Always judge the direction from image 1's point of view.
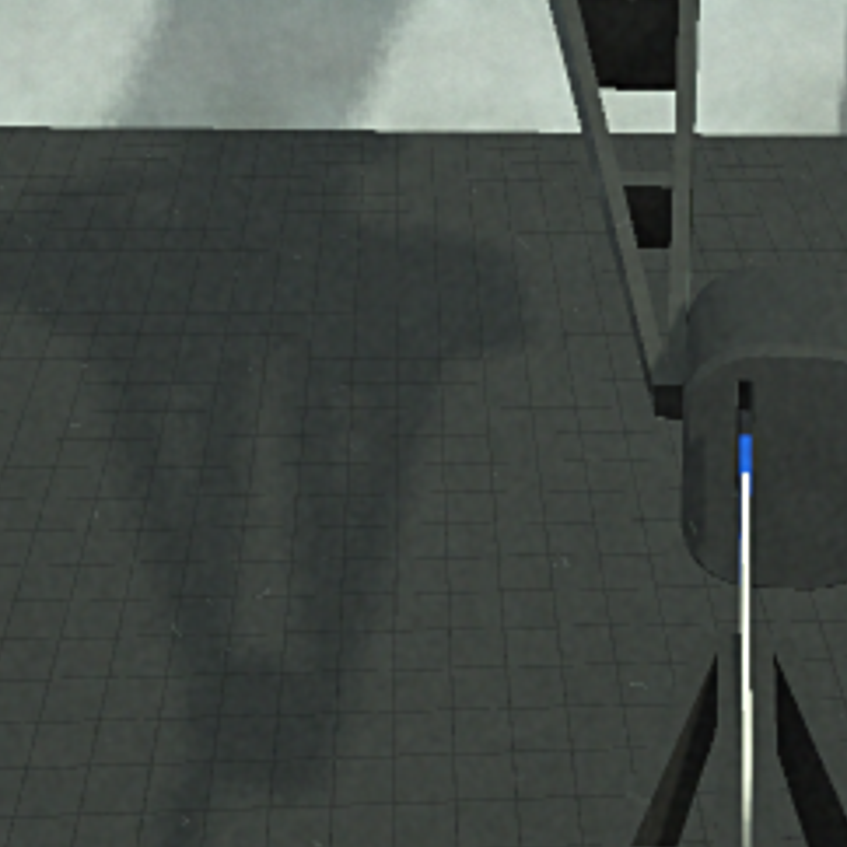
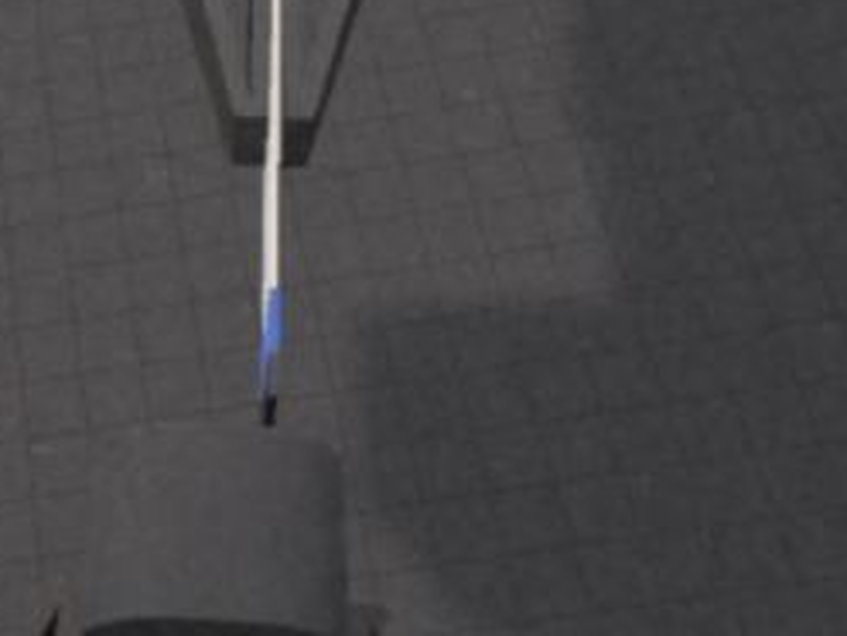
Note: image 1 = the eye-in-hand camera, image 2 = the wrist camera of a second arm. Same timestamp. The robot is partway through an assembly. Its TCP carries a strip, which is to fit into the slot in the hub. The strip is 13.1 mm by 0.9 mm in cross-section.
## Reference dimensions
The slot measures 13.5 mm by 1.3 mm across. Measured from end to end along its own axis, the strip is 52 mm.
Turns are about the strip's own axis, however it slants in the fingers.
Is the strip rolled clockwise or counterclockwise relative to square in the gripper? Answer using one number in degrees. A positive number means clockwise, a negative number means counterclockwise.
0
